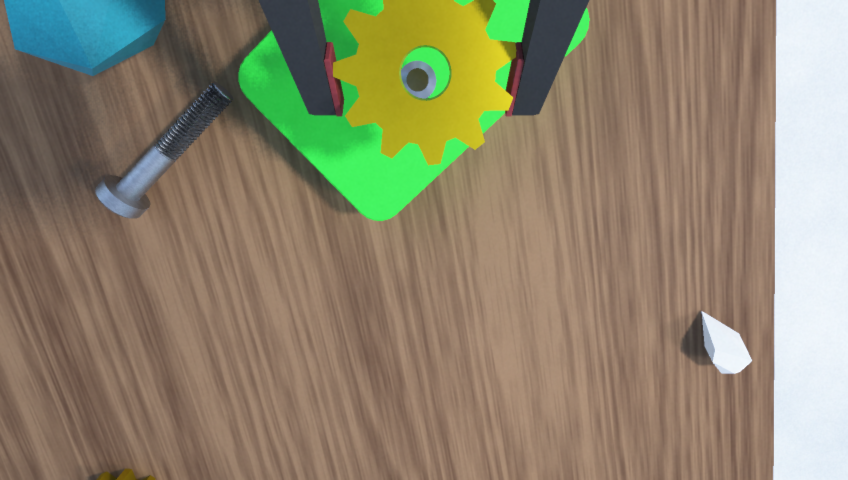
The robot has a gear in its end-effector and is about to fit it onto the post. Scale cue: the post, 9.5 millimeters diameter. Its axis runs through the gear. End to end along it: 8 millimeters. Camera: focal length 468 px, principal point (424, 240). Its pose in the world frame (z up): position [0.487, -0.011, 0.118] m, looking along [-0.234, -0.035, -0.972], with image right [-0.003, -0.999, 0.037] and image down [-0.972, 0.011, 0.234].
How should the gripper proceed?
Tilt the gear's back end 2° right and 6° up in the image, pivoting on its lower end. Move the gear 1.1 mm left and 0.6 mm up in the image. Then slide it straight on.

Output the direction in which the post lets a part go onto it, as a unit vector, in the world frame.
[0.00, 0.00, -1.00]

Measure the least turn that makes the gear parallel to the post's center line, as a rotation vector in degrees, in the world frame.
[2, 6, 0]

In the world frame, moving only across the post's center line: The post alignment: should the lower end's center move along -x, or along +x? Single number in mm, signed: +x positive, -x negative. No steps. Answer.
0.6

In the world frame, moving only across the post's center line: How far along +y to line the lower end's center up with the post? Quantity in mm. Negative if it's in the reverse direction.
1.1
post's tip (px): (417, 79)
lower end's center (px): (425, 73)
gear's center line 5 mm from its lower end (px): (425, 73)
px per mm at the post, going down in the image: 4.3
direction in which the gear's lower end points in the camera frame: [0.00, -0.34, 0.94]
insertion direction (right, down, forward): [-0.04, -0.23, 0.97]
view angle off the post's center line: 6°
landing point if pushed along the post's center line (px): (422, 82)
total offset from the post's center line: 1.2 mm
